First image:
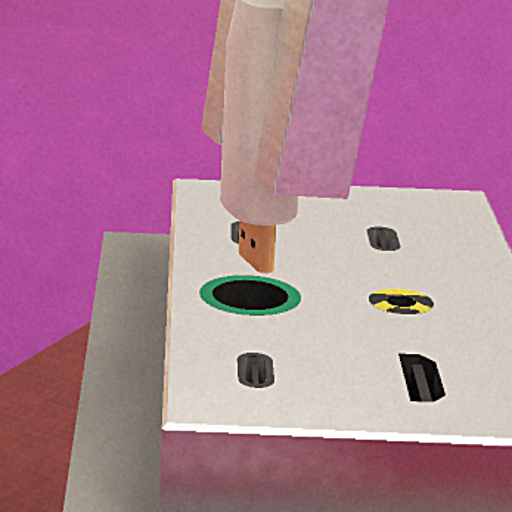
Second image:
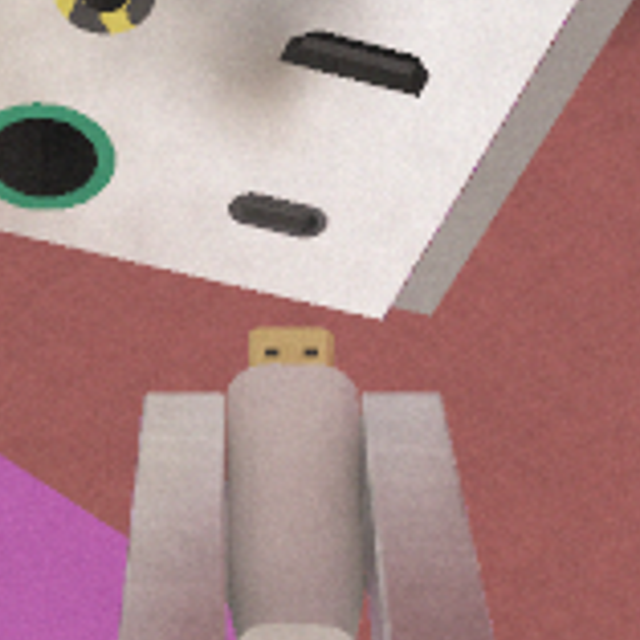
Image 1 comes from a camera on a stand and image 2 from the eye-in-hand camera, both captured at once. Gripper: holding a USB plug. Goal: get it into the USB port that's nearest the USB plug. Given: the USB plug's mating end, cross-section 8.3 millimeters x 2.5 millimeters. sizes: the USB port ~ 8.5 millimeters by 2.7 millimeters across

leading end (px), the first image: (256, 262)
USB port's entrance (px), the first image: (255, 370)
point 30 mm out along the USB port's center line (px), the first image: (266, 151)
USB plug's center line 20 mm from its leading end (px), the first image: (262, 112)
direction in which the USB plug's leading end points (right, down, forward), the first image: [-0.03, 0.98, 0.20]
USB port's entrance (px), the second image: (278, 215)
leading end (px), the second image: (291, 335)
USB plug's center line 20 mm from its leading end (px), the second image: (293, 504)
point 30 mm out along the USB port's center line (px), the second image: (287, 450)
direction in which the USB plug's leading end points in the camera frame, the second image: [0.05, -0.69, 0.72]
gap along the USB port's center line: 15.3 mm
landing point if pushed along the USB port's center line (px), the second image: (286, 222)
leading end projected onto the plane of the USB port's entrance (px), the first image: (250, 373)
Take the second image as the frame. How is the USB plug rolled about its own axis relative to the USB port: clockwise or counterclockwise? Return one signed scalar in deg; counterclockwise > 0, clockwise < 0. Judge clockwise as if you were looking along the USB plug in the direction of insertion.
19
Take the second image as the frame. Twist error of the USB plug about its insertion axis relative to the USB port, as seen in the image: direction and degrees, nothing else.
counterclockwise 19°
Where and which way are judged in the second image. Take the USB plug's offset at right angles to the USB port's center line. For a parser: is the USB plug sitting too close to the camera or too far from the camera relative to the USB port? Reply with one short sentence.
It is too far from the camera.
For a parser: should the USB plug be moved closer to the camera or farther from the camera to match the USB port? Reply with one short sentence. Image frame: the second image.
It should be moved closer to the camera.
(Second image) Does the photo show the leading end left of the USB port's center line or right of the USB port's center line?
right
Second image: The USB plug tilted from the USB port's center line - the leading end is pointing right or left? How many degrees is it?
1 degree right
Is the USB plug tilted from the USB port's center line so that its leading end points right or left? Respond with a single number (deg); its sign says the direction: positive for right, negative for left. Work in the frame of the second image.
1
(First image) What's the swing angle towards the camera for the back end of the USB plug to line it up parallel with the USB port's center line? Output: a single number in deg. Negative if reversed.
1
